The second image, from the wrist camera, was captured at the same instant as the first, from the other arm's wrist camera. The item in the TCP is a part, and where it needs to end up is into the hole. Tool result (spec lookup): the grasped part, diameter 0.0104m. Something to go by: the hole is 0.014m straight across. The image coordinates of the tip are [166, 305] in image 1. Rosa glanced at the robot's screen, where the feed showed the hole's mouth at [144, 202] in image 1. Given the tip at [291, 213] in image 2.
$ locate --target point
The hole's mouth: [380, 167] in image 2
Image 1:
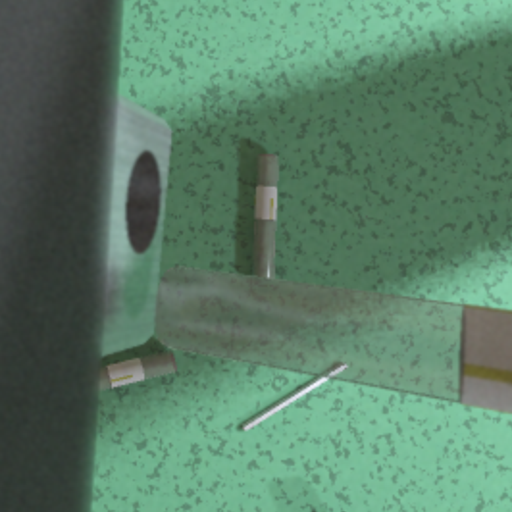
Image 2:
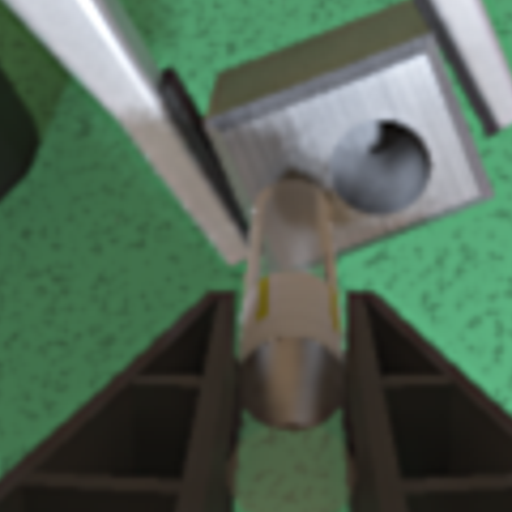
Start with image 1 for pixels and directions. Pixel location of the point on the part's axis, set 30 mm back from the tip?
[431, 348]
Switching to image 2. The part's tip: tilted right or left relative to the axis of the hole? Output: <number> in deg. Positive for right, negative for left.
0
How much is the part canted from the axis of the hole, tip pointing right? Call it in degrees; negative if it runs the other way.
0
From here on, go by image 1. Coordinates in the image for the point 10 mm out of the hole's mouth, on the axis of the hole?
[219, 208]
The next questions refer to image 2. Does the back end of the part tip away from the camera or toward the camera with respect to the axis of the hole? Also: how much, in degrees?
0 degrees
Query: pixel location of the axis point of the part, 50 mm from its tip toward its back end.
[291, 388]
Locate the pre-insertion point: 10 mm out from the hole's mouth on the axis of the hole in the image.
[386, 191]
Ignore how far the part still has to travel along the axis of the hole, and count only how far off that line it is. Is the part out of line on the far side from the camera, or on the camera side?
On the far side from the camera, 3.6 mm.
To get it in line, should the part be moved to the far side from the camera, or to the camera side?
To the camera side, 3.6 mm.
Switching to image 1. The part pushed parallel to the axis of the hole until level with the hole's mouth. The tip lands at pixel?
[135, 300]
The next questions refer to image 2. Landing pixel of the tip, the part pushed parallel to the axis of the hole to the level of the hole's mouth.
[291, 202]
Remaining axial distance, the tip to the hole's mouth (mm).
4.2 mm
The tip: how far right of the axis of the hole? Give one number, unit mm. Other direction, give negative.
-12.5
